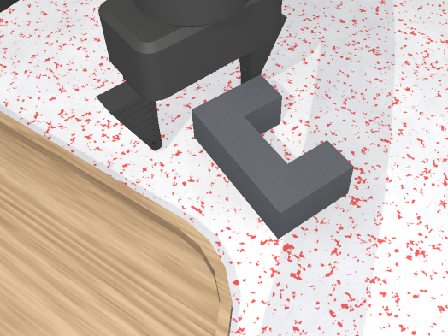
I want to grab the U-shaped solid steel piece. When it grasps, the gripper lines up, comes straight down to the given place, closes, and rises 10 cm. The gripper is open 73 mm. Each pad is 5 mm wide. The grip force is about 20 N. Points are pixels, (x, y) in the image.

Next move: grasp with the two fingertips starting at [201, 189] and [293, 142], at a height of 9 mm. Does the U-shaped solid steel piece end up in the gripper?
Yes.
